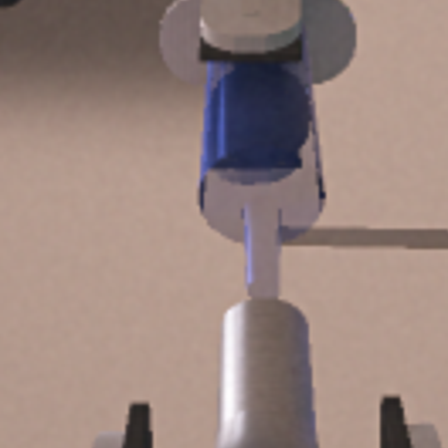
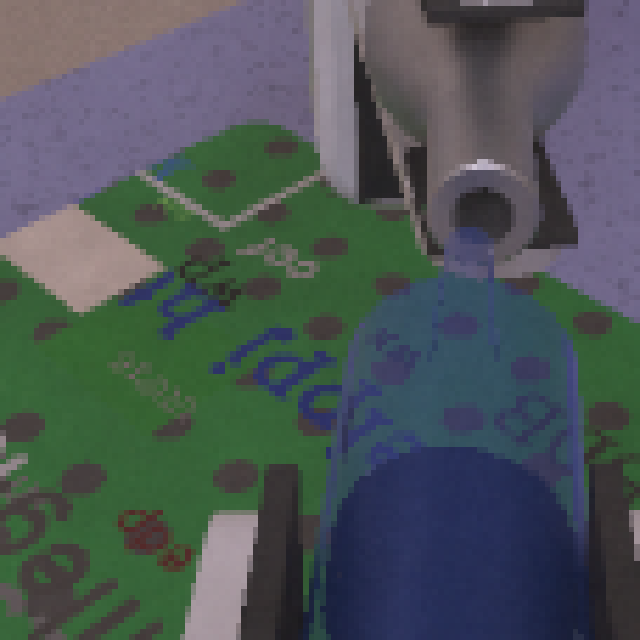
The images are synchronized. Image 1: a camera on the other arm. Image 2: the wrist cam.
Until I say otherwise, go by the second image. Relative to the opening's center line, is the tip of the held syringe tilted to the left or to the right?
Right
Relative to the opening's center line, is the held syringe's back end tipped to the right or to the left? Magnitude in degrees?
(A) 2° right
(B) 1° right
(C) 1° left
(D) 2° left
D
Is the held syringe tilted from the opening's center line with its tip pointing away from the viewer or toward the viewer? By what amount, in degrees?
0°
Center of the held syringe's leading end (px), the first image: x=263, y=291
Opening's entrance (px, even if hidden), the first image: x=264, y=328
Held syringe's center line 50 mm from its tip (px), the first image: x=259, y=95
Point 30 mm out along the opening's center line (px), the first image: x=262, y=195
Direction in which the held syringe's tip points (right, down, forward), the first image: [0.03, 0.51, -0.86]
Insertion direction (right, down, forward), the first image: [0.03, 0.48, -0.88]
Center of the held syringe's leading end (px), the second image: x=468, y=247
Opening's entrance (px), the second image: x=483, y=216
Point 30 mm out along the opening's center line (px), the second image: x=491, y=406
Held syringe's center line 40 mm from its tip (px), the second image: x=453, y=542
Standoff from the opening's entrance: 5.7 mm
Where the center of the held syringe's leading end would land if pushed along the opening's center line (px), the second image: x=467, y=216
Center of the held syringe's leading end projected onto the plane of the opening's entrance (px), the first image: x=264, y=320
